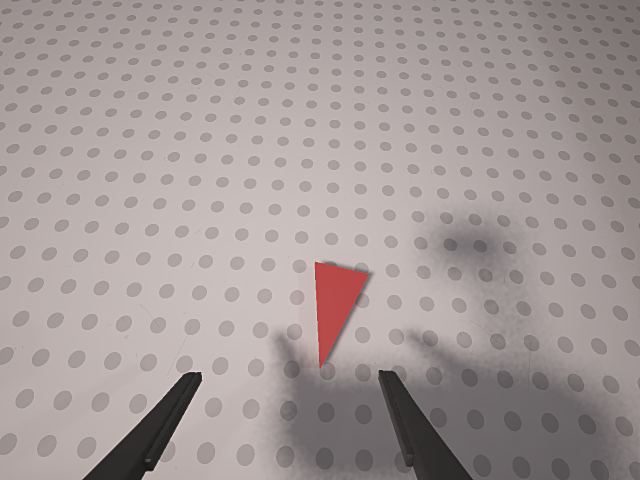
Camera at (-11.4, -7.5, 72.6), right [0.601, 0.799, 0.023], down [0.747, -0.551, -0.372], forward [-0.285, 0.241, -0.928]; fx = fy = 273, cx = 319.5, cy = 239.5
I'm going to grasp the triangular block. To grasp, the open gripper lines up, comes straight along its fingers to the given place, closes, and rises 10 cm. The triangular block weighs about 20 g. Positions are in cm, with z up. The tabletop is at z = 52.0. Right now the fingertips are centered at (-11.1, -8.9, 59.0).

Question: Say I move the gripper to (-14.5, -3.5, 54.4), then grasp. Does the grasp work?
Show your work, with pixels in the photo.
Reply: Open fingertips: (275, 273) and (390, 273)
Their height above the table: 2.4 cm
Way in: clear.
Between the pads: nothing. They close 0.8 cm short of it.
Answer: No

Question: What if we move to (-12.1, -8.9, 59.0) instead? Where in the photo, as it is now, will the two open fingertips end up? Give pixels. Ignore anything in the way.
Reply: (192, 356) and (364, 355)

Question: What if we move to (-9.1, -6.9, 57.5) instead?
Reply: (269, 382) and (428, 381)

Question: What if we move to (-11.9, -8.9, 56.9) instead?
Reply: (210, 358) and (359, 357)

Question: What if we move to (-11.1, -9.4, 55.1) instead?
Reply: (220, 375) and (357, 373)
